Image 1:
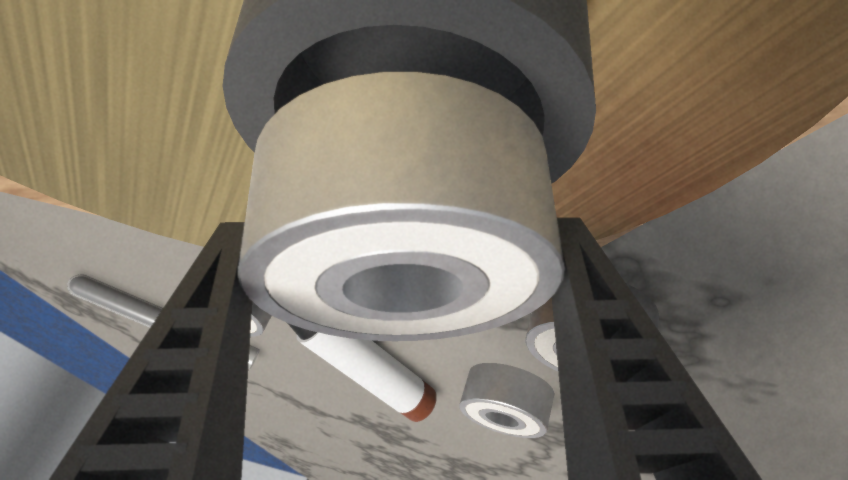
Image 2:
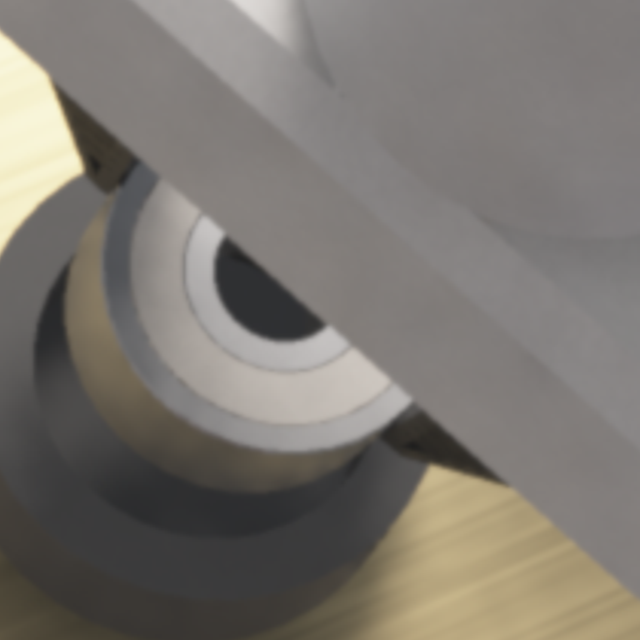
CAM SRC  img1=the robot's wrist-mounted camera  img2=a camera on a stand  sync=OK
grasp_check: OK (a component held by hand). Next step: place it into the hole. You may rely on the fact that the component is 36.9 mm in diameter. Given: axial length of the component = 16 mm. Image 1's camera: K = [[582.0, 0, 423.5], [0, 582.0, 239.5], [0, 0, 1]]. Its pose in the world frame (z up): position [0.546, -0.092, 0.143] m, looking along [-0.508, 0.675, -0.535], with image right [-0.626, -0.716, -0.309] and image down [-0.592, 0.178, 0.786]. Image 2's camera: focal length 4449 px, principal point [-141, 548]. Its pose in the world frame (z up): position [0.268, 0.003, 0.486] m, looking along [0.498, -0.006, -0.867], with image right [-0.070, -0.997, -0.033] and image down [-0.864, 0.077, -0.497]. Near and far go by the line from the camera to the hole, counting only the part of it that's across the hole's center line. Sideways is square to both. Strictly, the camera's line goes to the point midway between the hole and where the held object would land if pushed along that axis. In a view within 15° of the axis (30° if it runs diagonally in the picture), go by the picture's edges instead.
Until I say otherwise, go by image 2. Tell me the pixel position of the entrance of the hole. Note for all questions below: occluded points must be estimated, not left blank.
[209, 367]
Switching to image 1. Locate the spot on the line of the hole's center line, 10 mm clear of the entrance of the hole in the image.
[402, 189]
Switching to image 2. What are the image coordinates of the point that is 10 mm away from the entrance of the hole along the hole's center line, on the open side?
[224, 337]
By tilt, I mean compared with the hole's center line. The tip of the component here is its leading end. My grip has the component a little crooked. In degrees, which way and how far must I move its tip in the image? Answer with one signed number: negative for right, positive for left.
-6°
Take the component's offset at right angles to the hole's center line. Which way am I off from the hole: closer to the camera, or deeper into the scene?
Deeper into the scene.
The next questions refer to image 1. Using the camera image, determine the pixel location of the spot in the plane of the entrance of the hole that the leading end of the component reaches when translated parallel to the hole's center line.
[407, 116]
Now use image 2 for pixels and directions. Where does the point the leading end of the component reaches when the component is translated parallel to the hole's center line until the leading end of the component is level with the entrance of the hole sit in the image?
[224, 348]
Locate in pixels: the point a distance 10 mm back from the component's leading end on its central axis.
[264, 292]
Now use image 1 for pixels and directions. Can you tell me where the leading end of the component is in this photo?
[401, 175]
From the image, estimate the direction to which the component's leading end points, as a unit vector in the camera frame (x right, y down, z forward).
[-0.03, -0.88, 0.48]
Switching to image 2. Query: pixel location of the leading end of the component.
[239, 319]
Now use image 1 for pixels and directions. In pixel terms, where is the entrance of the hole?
[408, 129]
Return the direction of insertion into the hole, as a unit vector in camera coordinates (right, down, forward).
[0.07, -0.89, 0.45]
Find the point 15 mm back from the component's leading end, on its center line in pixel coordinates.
[403, 281]
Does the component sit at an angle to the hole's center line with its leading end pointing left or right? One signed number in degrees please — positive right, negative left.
-5
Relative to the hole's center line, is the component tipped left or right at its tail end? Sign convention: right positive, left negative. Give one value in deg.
5
